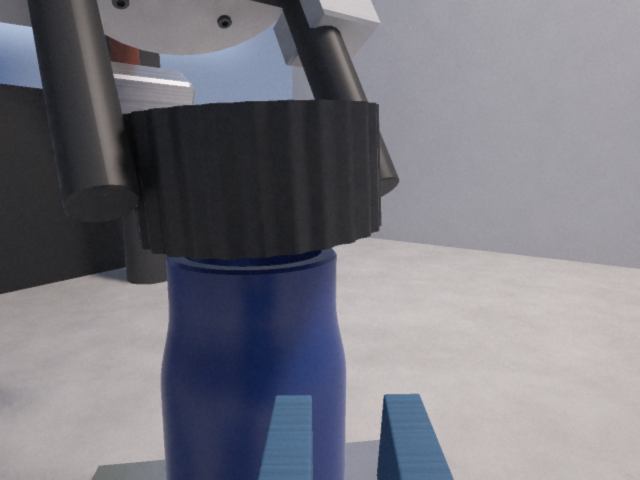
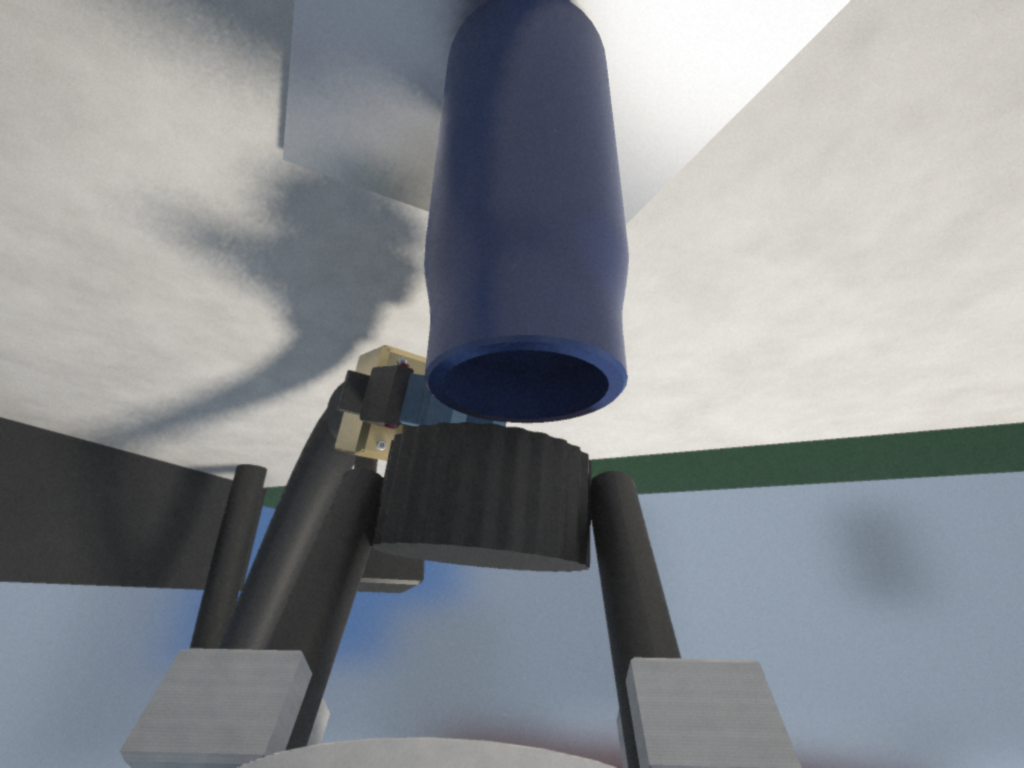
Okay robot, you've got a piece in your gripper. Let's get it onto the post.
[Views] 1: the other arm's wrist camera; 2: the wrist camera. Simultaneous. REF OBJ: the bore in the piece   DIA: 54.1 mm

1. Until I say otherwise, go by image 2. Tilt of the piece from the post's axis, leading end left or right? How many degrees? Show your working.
Leading end at (491, 457)
20 mm back along its center line: (483, 525)
If it were straight, that would be at (488, 526)
The difference has a component of 4.9 px left
At about 3.52 px/mm, that's 4.9 / 3.52 = 1.4 mm
Its rear end leans asin(1.4 / 20) = 4° that way, so its leading end points right
Answer: Right, 4 degrees
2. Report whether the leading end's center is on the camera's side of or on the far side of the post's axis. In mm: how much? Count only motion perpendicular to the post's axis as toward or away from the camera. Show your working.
Image 2: leading end at (491, 457), post at (525, 389)
Image 1: leading end at (264, 228), post at (253, 250)
Let g be the gap along the axis, d the offset away from image 2's camera, and s the offset to the right in image 2
s ≈ -9.2 mm
In image 2 it looks 20.5 mm out along the axis: 0.91 g + 0.41 d + 0.02 s = 20.5
In image 1 it looks 5.5 mm out along the axis: 0.98 g - 0.18 d + 0.09 s = 5.5
Solving: g = 11.2 mm, d = 25.7 mm
Answer: Far side, 25.7 mm
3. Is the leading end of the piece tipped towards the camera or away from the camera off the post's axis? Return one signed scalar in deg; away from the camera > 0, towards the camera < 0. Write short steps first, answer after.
Leading end at (491, 457)
20 mm back along its center line: (483, 525)
If it were straight, that would be at (488, 526)
The difference has a component of 0.0 px towards the camera
At about 0.55 px/mm, that's 0.0 / 0.55 = 0.0 mm
Its rear end leans asin(0.0 / 20) = 0° that way
Answer: 0
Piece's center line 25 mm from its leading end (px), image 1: (256, 128)
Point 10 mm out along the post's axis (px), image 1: (253, 219)
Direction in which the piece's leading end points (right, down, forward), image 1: [0.05, 0.97, 0.22]
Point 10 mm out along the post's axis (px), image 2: (525, 425)
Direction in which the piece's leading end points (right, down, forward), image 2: [0.09, -0.90, 0.44]
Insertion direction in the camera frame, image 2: [0.02, -0.90, 0.44]
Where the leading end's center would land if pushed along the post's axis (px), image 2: (492, 422)
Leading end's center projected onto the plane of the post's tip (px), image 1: (264, 271)
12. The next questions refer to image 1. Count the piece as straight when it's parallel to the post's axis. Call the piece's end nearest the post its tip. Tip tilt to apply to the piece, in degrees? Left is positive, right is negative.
+4°
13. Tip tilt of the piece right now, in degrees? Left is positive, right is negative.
-4°
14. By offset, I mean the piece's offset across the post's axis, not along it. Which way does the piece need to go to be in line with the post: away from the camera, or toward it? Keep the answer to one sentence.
It needs to go away from the camera.
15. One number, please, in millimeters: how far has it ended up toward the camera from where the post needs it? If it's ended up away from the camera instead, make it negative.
+26.9 mm
